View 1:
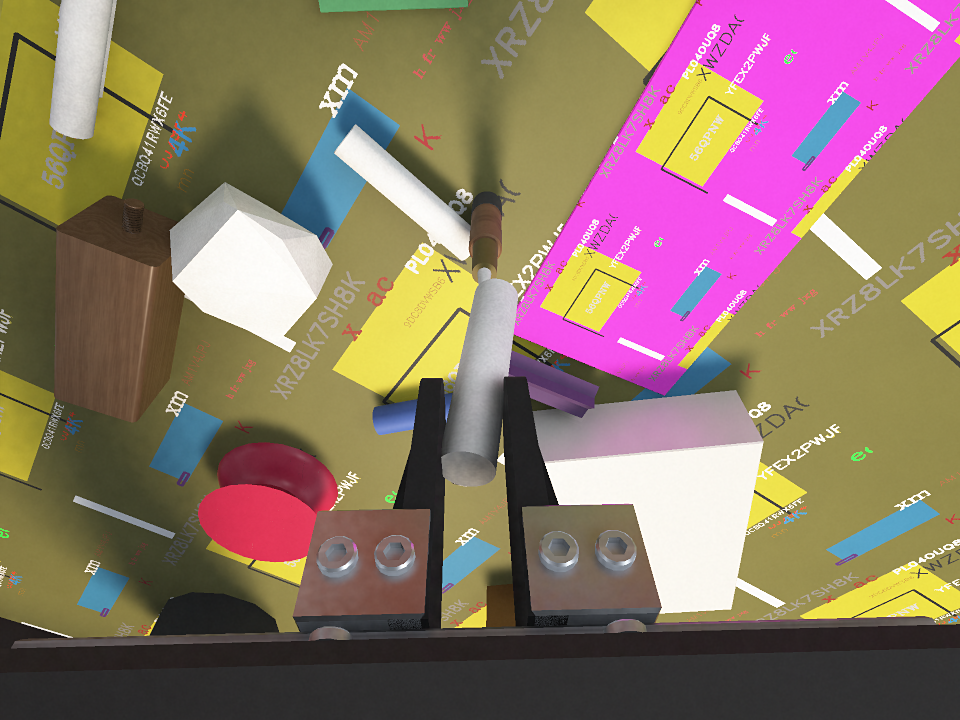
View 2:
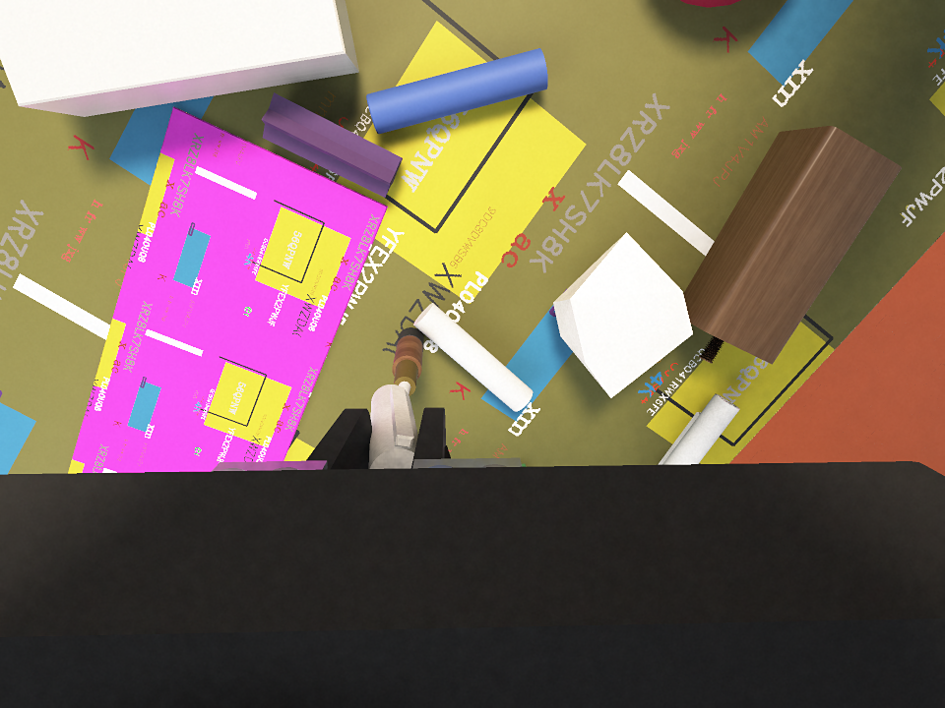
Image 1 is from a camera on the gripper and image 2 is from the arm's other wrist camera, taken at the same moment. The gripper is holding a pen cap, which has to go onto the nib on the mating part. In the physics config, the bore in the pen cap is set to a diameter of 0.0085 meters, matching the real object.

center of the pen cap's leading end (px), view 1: (496, 295)
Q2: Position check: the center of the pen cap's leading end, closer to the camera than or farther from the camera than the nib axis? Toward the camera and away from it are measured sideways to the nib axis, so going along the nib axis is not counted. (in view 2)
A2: farther
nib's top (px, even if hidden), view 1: (483, 292)
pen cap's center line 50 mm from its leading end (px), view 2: (396, 466)
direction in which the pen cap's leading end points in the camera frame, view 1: [0.13, -0.69, 0.71]
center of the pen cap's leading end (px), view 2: (390, 402)
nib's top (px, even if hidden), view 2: (402, 399)
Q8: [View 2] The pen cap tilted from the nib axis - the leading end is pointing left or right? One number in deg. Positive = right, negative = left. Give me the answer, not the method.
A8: -4
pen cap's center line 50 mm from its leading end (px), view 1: (470, 447)
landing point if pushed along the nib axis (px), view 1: (496, 292)
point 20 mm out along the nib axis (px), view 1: (482, 333)
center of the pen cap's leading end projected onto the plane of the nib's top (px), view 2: (391, 400)
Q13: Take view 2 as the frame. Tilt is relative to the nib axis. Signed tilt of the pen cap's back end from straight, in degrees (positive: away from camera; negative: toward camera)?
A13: -9°
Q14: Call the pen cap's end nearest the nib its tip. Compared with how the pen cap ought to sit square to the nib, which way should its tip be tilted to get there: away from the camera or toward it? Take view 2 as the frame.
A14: Toward it
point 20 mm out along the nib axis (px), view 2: (398, 429)
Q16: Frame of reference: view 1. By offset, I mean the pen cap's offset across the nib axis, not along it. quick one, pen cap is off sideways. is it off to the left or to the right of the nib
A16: to the right
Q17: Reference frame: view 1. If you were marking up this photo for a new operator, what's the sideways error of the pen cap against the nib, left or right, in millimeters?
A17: Right, 3 mm
